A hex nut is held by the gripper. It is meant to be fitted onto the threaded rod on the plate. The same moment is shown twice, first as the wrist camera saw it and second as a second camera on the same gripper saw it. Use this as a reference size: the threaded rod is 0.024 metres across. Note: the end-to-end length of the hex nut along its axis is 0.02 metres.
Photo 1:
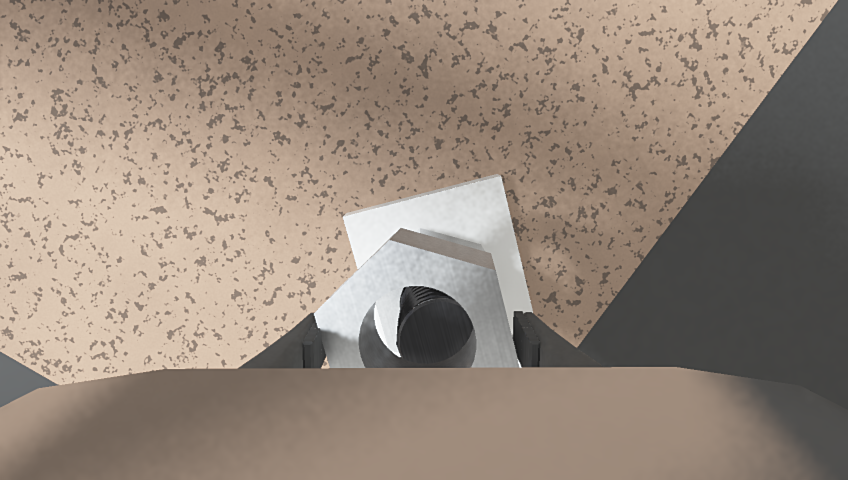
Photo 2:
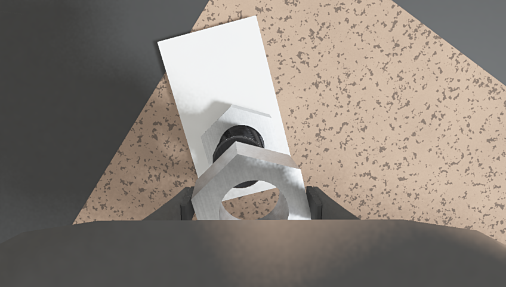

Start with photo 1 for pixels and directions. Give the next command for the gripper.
Swing the hex nut's rear end 4° right and 2° farther from the camera, pivoting on its leading end. Move the hex nut 4 mm right and 10 mm farther from the camera. Then guide it straight on.
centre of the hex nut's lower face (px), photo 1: [424, 315]
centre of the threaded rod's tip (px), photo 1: [441, 342]
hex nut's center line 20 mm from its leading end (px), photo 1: [417, 342]
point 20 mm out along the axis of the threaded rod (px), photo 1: [444, 374]
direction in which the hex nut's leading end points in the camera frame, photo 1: [0.07, -0.14, 0.99]
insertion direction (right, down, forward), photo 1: [-0.01, -0.17, 0.98]
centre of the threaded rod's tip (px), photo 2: [239, 163]
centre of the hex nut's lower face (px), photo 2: [249, 192]
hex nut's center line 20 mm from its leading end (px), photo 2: [254, 213]
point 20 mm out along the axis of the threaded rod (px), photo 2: [237, 176]
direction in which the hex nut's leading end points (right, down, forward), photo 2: [-0.09, -0.21, 0.97]
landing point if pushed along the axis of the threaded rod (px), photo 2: [249, 185]
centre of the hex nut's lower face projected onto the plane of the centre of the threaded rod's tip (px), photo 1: [424, 304]

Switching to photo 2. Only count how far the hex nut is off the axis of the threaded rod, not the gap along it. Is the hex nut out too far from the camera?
Yes
